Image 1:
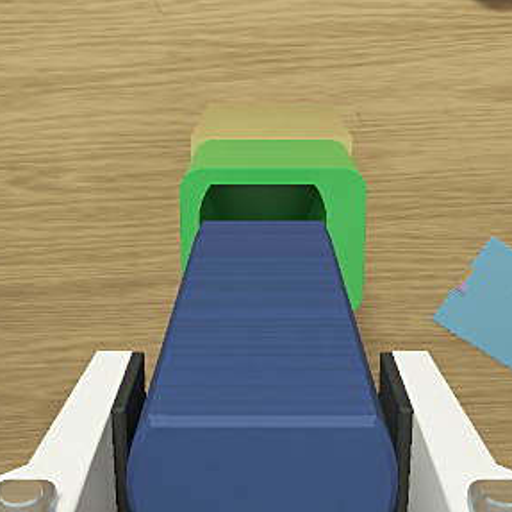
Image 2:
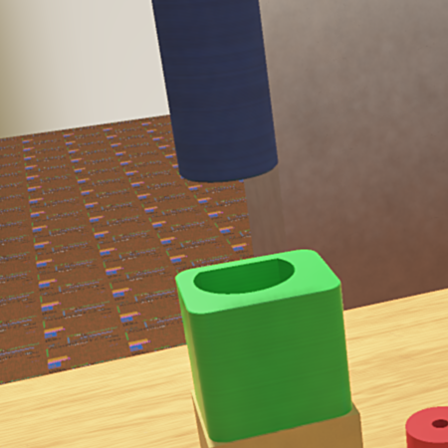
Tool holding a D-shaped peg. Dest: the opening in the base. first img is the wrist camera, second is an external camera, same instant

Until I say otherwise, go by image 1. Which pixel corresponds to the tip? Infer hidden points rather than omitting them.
[262, 259]
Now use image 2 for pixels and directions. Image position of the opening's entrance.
[244, 274]
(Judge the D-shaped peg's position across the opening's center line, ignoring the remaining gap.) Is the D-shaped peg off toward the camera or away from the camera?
away from the camera
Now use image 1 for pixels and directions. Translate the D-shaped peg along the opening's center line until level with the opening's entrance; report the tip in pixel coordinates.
[262, 217]
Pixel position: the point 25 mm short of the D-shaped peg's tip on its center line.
[262, 290]
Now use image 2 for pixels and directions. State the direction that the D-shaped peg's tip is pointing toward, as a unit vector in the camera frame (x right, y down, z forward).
[0.08, 0.92, 0.38]
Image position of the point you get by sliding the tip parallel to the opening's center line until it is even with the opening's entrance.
[243, 273]
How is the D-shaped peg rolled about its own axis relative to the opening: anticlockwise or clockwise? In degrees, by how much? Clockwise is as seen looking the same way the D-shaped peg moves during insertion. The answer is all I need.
0 deg
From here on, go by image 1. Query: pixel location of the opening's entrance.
[262, 222]
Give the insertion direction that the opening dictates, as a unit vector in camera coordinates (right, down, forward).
[0.00, -0.28, 0.96]
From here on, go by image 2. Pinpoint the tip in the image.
[229, 169]
